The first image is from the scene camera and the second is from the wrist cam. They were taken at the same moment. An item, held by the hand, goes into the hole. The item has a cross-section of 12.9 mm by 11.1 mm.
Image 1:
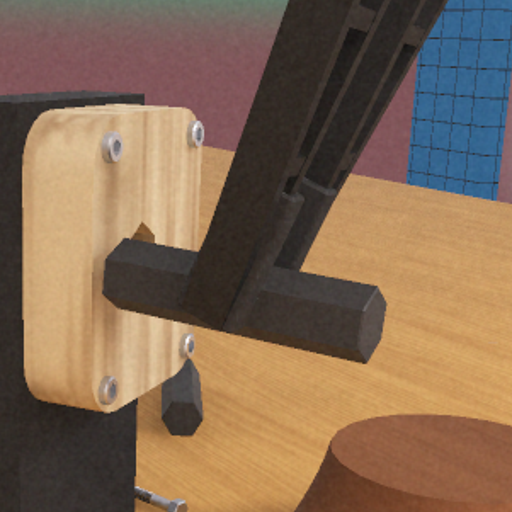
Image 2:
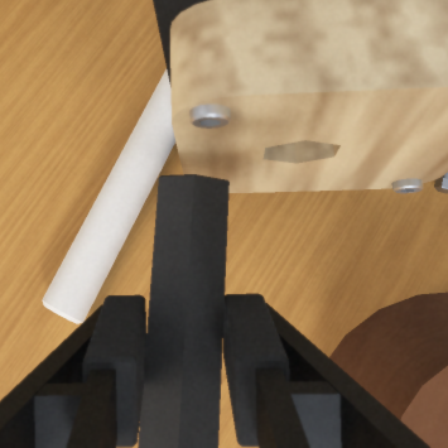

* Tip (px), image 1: (119, 273)
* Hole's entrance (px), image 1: (141, 256)
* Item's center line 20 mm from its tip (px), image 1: (218, 293)
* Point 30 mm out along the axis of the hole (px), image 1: (288, 274)
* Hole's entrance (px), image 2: (300, 152)
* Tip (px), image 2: (193, 181)
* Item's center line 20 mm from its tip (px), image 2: (186, 312)
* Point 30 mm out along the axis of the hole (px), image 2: (319, 352)
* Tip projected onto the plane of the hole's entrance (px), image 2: (193, 155)
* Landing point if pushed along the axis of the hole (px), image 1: (98, 270)

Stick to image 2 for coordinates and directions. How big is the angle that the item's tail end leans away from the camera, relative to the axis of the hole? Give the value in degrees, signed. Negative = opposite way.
+3

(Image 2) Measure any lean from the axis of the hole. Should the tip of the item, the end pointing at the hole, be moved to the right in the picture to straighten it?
No

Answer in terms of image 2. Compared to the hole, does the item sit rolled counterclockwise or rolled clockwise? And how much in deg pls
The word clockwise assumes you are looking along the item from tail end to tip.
3 degrees clockwise

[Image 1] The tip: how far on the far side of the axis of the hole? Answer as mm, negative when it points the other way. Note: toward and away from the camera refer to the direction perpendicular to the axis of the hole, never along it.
-17.2

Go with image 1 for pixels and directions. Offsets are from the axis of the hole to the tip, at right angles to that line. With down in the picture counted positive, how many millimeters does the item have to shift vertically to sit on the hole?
-3.5 mm

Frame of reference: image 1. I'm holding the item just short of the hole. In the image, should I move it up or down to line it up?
up

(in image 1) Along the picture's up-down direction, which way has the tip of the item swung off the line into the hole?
Upward
